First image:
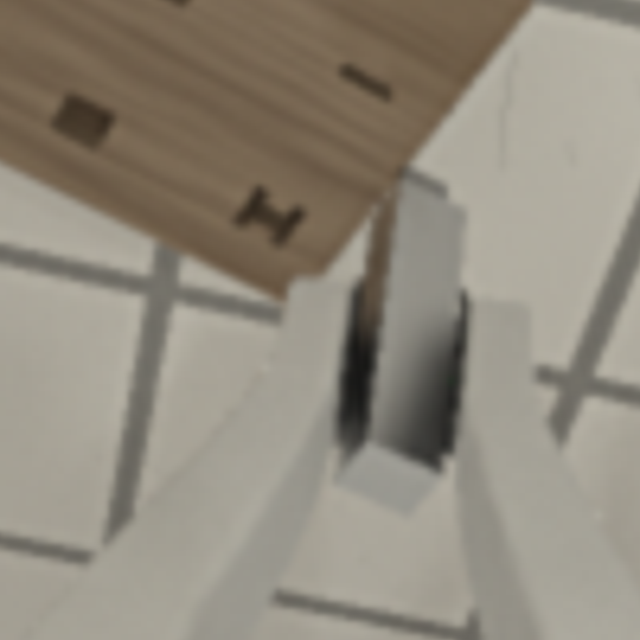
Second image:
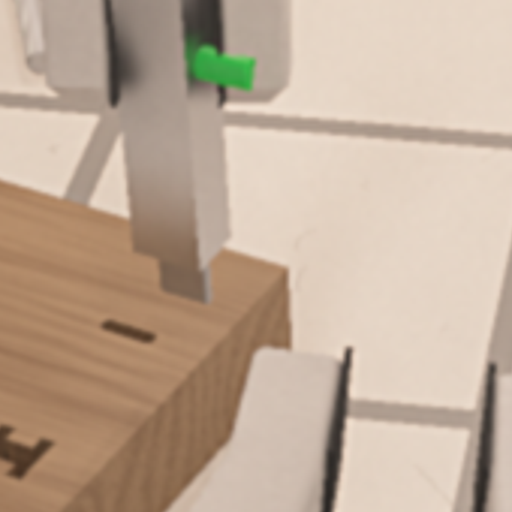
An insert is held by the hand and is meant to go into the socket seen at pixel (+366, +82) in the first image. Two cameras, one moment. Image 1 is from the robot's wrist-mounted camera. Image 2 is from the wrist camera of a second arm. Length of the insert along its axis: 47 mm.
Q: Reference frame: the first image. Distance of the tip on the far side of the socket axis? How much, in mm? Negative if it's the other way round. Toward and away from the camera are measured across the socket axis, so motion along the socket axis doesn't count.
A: 5
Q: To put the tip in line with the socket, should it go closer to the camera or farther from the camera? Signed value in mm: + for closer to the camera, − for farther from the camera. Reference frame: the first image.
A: 5
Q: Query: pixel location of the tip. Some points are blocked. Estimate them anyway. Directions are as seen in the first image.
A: (423, 177)
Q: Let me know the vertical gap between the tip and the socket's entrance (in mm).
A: 9
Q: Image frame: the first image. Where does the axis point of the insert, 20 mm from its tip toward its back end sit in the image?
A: (409, 294)
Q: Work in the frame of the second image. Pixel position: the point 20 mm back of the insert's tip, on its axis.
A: (173, 137)
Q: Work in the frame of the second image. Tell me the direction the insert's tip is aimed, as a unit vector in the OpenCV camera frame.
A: [0.00, 0.75, 0.66]
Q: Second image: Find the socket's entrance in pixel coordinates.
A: (128, 331)
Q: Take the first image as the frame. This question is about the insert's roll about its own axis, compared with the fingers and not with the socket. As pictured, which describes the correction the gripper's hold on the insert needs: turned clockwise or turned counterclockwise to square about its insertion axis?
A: It needs to be turned counterclockwise.
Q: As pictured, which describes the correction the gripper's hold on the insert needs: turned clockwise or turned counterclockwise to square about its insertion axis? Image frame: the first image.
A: It needs to be turned counterclockwise.
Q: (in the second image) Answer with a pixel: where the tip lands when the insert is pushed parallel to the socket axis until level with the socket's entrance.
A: (191, 362)
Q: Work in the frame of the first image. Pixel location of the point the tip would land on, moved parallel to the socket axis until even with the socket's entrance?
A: (428, 130)
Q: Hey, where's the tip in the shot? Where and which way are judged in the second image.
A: (186, 295)
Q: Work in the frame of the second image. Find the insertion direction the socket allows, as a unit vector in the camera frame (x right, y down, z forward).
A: [0.00, 0.75, 0.66]
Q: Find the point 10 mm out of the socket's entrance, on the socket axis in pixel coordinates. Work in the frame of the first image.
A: (358, 134)
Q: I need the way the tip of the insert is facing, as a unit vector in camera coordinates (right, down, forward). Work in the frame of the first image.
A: [0.06, -0.69, 0.72]
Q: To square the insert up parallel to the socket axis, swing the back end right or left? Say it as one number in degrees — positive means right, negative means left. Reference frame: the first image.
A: 0
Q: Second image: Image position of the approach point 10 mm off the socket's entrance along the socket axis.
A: (120, 258)
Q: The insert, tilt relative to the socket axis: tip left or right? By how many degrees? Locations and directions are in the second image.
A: 0°
